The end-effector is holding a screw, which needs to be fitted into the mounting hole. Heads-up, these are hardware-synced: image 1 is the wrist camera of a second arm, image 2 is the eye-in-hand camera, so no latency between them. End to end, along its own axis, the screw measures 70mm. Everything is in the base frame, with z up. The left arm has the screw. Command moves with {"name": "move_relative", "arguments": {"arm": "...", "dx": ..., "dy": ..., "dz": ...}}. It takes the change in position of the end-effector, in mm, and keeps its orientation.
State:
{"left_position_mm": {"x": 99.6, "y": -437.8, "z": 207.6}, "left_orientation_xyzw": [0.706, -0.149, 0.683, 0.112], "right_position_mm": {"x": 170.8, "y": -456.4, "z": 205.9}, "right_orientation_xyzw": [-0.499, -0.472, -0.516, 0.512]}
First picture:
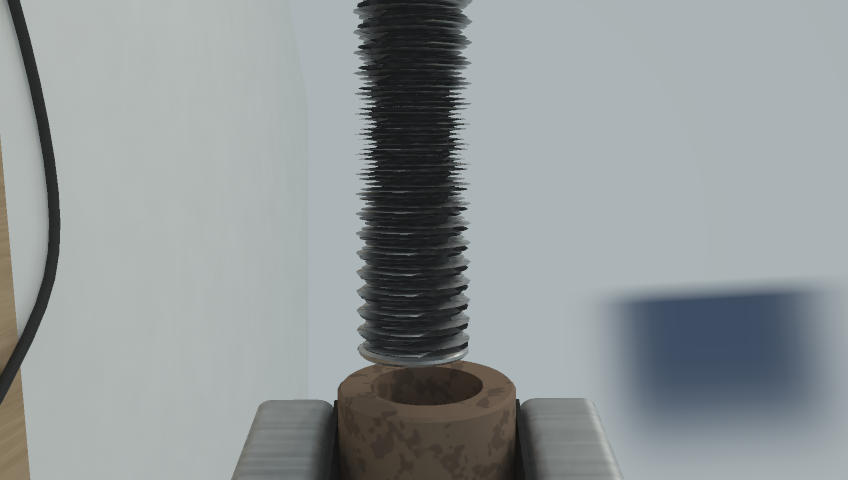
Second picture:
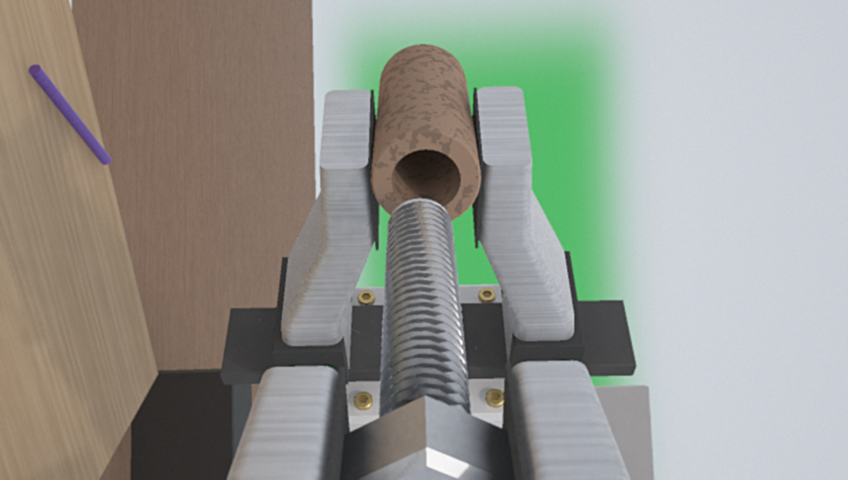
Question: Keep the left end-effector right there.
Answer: {"name": "move_relative", "arguments": {"arm": "left", "dx": 0.0, "dy": 0.0, "dz": 0.0}}

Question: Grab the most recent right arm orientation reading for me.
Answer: [-0.499, -0.472, -0.516, 0.512]
